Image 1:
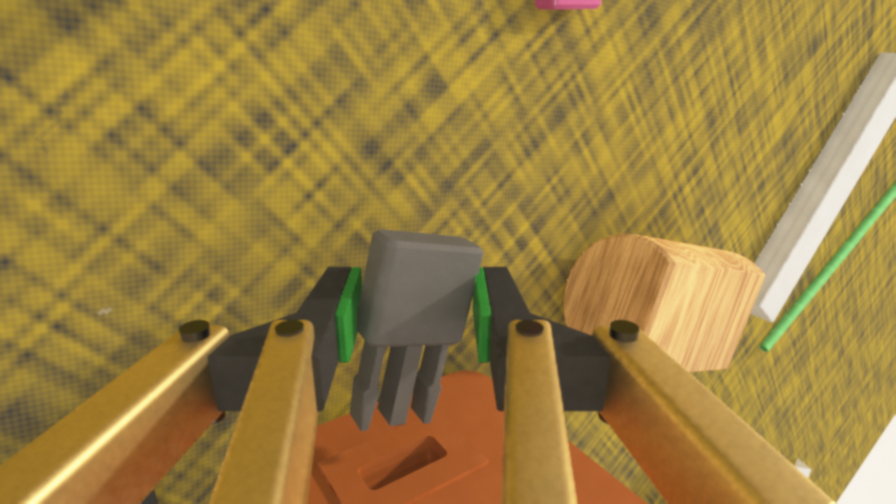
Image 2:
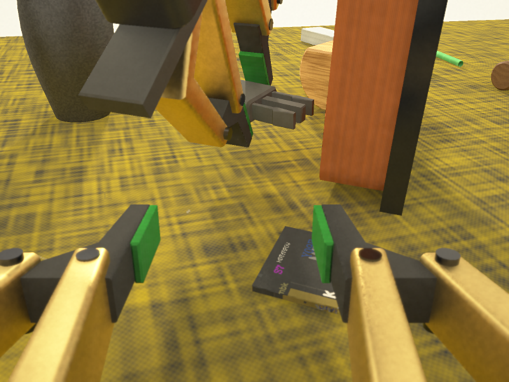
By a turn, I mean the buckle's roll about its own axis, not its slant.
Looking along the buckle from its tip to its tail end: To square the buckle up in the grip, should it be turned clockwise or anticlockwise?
Anticlockwise
